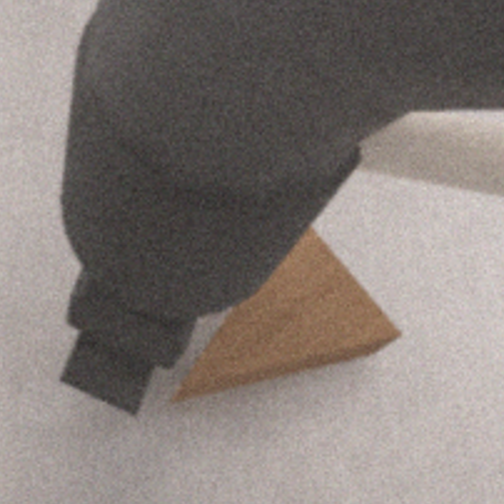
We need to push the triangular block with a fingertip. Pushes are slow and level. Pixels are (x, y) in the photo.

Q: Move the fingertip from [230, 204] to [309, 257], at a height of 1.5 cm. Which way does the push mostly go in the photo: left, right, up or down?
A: right

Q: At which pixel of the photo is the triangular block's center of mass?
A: [284, 319]

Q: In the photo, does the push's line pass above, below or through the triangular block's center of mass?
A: Above it

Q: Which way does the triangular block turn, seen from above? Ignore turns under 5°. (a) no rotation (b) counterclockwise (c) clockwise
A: c
